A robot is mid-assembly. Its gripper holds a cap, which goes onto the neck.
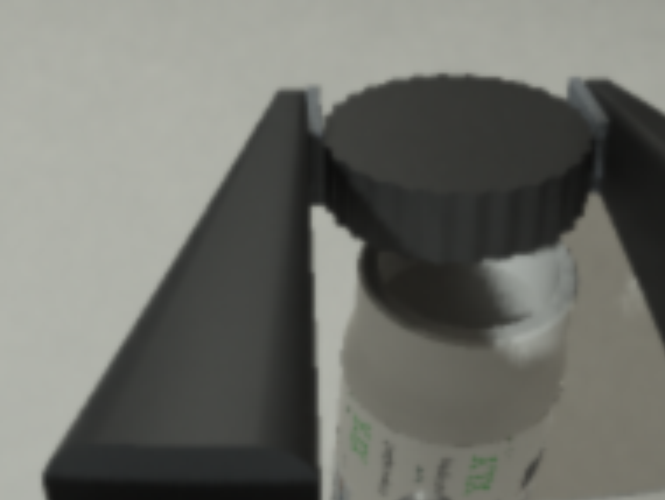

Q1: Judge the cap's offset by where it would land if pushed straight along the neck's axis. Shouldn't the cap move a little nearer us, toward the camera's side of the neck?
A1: Yes
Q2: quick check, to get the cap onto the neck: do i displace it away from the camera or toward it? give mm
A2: toward the camera, 7 mm
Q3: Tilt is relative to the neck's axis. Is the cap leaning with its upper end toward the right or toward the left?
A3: Its upper end is leaning toward the left.
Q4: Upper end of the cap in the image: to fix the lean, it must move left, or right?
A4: right
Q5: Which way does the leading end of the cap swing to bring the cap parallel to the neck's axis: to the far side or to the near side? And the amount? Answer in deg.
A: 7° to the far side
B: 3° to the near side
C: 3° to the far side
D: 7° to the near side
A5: A
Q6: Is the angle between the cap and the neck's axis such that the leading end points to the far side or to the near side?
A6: near side
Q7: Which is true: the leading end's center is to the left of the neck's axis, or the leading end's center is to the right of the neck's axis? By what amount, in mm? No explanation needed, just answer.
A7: 4 mm left
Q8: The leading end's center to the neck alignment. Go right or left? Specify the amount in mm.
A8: 4 mm right
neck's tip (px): [469, 264]
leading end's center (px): [454, 191]
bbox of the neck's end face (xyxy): [362, 199, 574, 340]
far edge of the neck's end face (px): [477, 200]
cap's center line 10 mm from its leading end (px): [456, 138]
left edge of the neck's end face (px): [363, 250]
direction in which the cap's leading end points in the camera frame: [0.04, 0.95, 0.32]
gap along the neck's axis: 10 mm
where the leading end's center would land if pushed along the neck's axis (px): [449, 235]
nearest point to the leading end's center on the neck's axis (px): [476, 219]
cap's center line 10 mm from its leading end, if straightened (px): [460, 142]
